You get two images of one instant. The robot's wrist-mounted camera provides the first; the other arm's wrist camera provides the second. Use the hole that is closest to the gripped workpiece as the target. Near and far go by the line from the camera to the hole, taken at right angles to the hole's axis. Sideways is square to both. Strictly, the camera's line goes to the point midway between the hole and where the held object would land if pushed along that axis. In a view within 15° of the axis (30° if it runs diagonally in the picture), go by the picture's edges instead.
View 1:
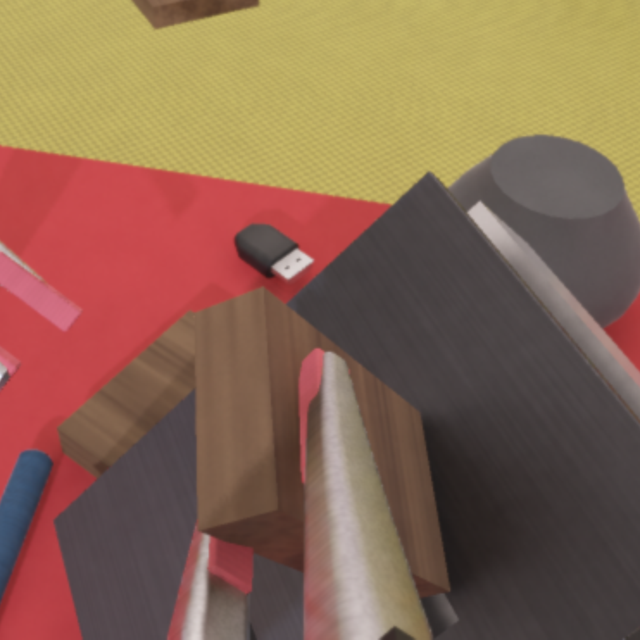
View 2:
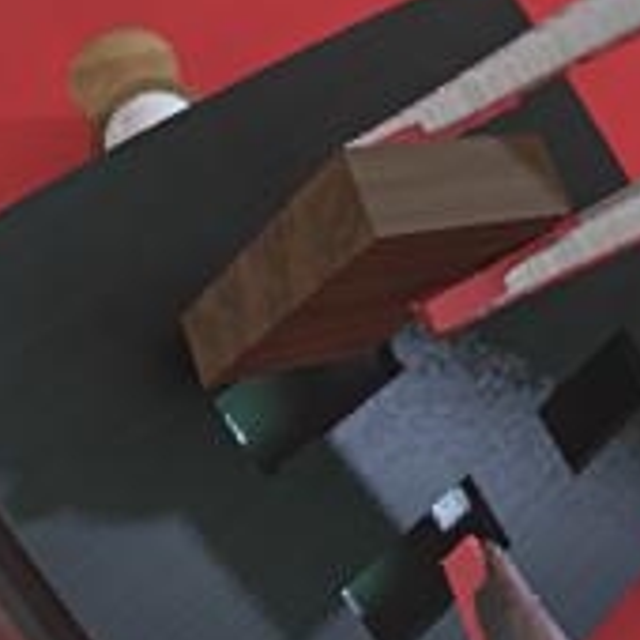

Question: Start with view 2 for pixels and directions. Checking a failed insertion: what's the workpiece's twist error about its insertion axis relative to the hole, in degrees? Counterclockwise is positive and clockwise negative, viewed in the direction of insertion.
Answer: -21°
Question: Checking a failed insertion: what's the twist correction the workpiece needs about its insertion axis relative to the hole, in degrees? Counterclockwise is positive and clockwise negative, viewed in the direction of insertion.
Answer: 21°
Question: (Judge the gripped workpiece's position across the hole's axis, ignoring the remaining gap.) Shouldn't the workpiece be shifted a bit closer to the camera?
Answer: No
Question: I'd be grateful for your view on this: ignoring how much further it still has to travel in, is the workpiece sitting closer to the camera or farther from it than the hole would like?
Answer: closer
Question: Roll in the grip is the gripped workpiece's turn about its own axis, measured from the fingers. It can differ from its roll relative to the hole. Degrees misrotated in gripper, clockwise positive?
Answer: +21°
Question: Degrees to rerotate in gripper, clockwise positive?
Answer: -21°
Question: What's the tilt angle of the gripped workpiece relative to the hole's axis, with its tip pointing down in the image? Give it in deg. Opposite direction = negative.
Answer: 7
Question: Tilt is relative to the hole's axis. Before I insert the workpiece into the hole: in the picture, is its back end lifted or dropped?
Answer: Lifted
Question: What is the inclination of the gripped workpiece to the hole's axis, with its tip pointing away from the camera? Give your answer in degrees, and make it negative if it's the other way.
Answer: 2
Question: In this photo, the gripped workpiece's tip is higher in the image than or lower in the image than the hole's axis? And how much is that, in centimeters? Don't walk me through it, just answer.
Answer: higher, 1.1 cm
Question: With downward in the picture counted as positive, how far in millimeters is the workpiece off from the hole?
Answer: -11 mm
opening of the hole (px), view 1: (375, 553)
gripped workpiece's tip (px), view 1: (403, 504)
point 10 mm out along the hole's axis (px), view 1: (347, 546)
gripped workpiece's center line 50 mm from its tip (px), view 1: (273, 426)
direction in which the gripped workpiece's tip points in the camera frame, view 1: [0.51, 0.47, 0.72]
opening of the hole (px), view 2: (314, 384)
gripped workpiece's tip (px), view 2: (278, 335)
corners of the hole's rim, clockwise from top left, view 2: (213, 400), (357, 294), (405, 370), (268, 482)
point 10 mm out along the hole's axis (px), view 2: (343, 372)
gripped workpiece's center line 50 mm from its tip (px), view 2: (420, 216)
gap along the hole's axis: 0.3 cm
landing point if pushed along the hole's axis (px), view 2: (270, 339)
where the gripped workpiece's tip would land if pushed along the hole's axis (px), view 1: (411, 506)
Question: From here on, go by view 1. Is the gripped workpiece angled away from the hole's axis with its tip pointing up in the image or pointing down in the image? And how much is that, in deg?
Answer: down, 6°
